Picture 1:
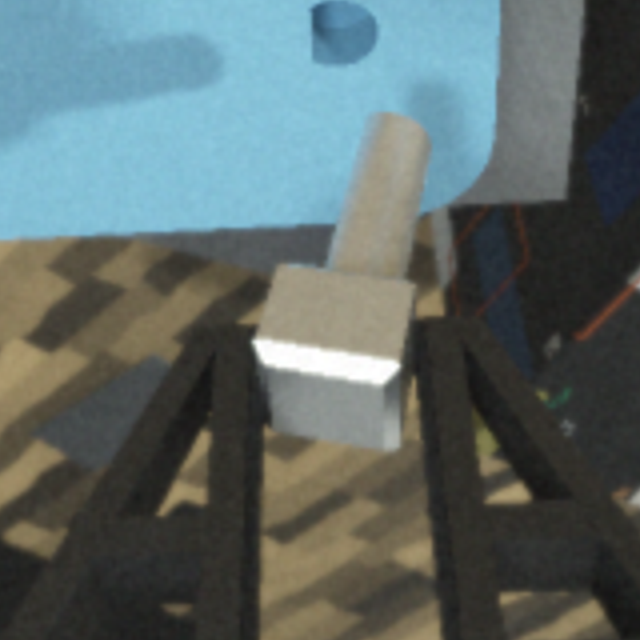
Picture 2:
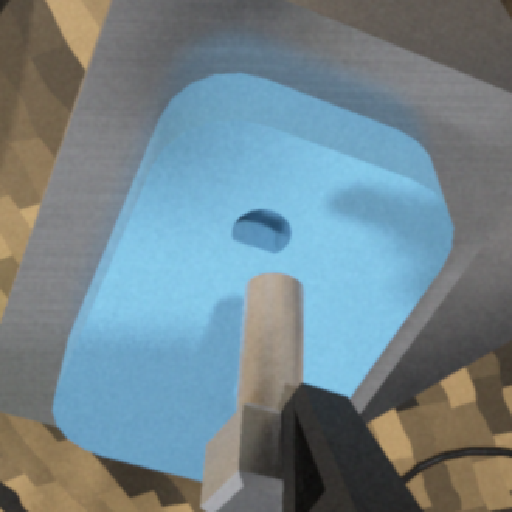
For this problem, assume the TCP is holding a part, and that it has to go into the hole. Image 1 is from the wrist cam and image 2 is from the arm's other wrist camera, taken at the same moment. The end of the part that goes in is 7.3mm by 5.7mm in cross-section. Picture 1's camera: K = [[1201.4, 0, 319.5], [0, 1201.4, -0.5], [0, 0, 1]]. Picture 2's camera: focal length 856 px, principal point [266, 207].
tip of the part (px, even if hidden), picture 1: [391, 139]
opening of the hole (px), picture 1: [336, 33]
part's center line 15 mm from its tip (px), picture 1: [359, 272]
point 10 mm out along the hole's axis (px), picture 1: [340, 99]
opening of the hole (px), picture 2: [261, 233]
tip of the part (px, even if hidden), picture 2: [274, 287]
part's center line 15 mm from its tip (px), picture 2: [269, 399]
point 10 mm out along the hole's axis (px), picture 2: [262, 280]
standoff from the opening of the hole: 16.3 mm
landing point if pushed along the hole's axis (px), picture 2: [271, 209]
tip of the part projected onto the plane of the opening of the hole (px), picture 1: [380, 28]

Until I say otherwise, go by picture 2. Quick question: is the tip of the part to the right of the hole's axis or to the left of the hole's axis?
right

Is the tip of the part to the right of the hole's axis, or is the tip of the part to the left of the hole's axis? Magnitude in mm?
1.5 mm right

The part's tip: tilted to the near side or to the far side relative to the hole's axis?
near side

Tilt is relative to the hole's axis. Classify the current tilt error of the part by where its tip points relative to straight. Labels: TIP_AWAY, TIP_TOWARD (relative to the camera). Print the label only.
TIP_TOWARD

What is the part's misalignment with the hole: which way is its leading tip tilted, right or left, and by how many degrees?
Right, 4 degrees

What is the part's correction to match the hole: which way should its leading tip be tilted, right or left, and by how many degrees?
Left, 4 degrees

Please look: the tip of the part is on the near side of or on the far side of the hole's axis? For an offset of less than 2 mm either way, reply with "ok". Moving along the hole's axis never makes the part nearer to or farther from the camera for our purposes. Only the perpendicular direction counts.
near side

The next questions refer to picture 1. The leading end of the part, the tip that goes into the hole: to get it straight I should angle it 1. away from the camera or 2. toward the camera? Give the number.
1
